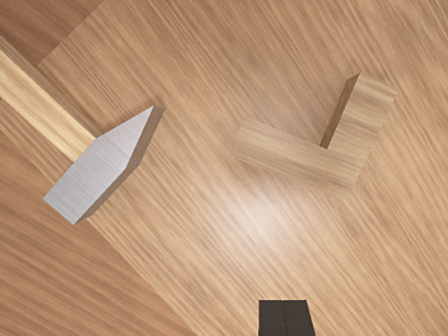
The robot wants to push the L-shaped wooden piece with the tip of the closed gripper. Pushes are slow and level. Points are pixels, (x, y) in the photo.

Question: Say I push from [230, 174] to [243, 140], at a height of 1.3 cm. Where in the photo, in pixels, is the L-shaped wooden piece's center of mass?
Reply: [316, 144]

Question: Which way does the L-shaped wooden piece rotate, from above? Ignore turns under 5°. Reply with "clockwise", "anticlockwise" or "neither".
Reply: clockwise
